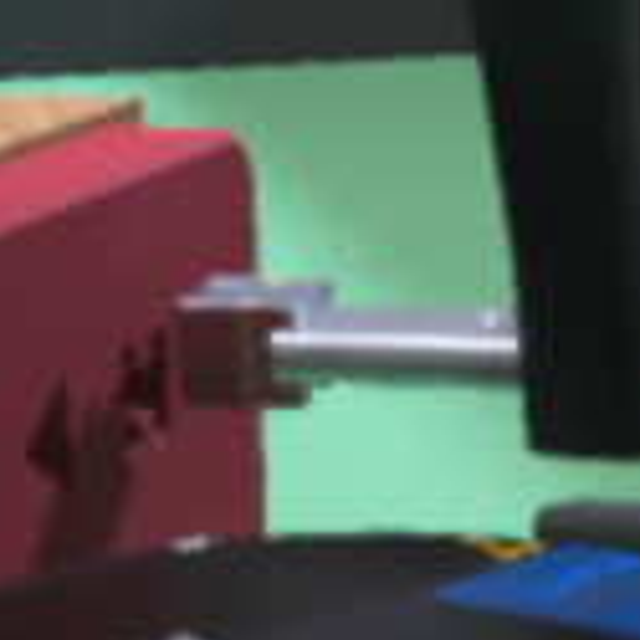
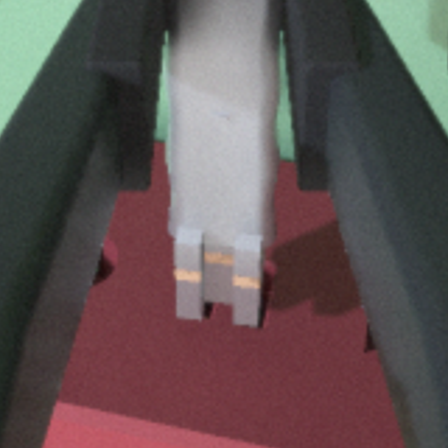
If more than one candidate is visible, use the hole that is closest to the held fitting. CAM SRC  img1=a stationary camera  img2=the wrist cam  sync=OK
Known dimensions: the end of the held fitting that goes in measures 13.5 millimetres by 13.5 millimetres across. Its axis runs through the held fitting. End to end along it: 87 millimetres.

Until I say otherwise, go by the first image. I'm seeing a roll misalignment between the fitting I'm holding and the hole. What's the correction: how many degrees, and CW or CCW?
6° CW
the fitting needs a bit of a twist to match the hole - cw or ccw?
cw
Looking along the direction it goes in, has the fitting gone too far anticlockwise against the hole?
Yes
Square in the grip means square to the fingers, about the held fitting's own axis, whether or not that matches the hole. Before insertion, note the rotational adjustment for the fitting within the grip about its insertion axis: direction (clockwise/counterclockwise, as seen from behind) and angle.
Counterclockwise, 7°
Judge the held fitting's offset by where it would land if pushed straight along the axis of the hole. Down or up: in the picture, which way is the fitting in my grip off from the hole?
up
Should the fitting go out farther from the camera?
Yes
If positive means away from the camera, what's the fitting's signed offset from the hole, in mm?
-1.3 mm
